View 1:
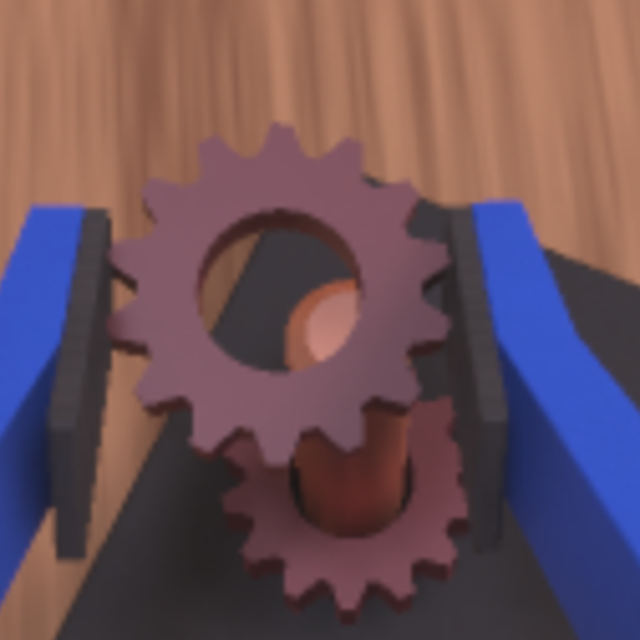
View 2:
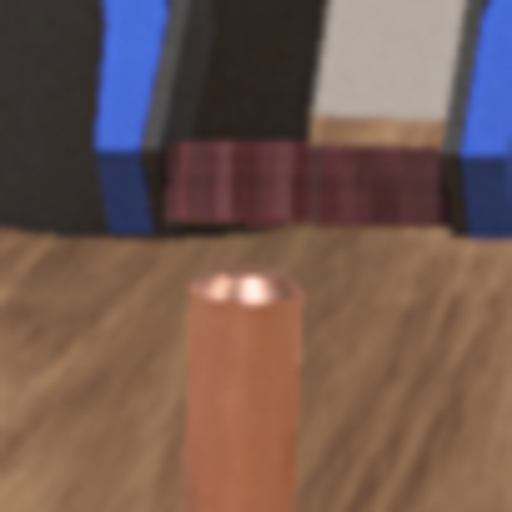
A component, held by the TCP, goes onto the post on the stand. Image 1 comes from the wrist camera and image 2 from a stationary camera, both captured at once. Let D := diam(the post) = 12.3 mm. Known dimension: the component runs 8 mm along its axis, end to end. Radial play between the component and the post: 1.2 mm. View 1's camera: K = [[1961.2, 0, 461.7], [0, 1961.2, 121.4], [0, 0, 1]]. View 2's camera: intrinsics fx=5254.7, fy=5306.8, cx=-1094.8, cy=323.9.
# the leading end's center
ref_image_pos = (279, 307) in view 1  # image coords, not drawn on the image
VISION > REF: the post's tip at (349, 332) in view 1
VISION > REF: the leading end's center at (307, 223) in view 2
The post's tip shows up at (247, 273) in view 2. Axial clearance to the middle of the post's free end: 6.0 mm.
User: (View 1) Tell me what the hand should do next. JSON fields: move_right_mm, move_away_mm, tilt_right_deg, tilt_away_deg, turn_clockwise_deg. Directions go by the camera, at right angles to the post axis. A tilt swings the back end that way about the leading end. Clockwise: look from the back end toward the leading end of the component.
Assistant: {"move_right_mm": 6.4, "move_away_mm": -0.7, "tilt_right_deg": -2, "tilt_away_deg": 11, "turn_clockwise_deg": 0}
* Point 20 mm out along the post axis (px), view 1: (348, 252)
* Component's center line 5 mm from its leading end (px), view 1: (279, 297)
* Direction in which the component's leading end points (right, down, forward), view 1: [-0.09, 0.27, 0.96]
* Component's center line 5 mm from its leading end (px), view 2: (308, 178)
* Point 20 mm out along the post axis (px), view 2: (253, 94)
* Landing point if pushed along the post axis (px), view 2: (305, 277)
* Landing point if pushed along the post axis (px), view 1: (282, 329)
